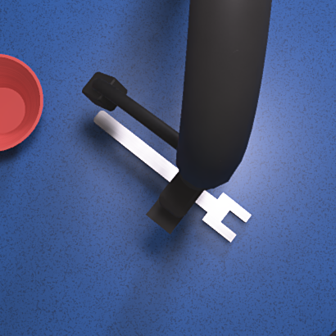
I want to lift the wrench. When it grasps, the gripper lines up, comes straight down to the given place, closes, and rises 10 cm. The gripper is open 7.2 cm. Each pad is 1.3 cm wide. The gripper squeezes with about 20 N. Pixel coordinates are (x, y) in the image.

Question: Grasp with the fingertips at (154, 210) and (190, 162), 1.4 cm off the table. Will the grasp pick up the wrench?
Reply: No
